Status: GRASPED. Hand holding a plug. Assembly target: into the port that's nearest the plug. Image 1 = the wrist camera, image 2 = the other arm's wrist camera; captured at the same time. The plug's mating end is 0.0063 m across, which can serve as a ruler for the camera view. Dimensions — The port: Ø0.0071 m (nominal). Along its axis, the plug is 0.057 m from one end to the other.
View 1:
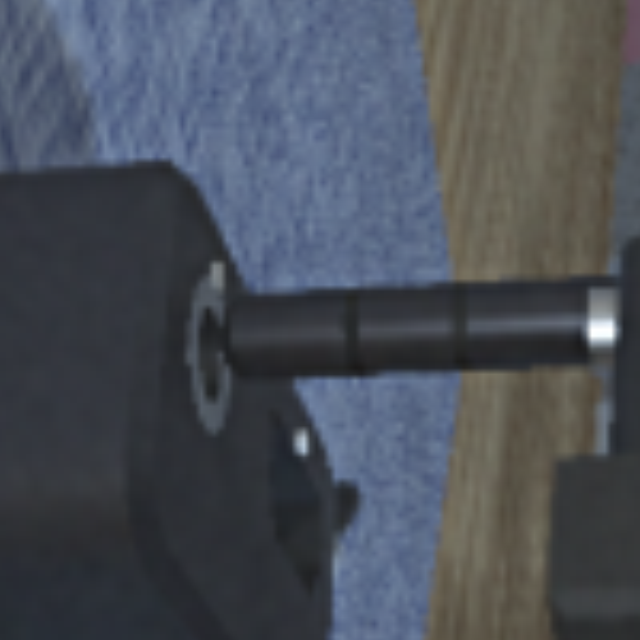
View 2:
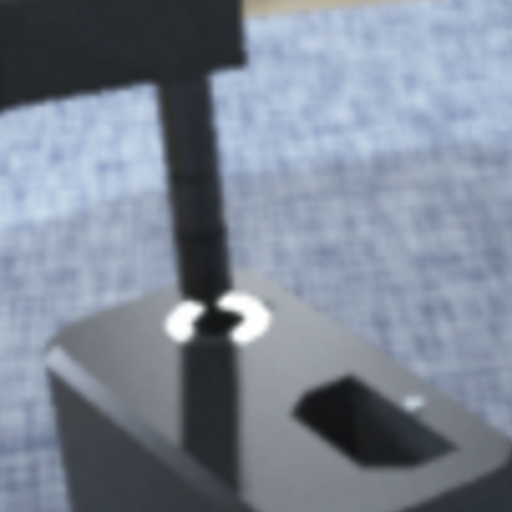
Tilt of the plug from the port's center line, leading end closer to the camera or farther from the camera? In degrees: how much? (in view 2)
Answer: 0°

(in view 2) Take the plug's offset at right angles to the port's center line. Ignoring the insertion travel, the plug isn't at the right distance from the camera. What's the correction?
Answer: Bring it closer to the camera.

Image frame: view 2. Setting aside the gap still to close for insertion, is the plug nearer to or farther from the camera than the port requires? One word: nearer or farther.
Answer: farther

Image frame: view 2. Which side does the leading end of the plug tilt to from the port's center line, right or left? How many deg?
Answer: 0°
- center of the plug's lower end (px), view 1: (228,338)
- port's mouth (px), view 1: (210,354)
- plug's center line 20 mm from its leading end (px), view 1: (507,325)
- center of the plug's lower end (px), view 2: (207,299)
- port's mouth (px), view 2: (218,321)
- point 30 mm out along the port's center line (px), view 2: (191,80)
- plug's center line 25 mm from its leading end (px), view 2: (184,100)
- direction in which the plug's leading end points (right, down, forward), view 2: [0.09, 0.82, 0.56]
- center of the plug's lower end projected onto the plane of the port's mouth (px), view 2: (208,313)
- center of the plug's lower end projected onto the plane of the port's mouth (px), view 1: (202,339)
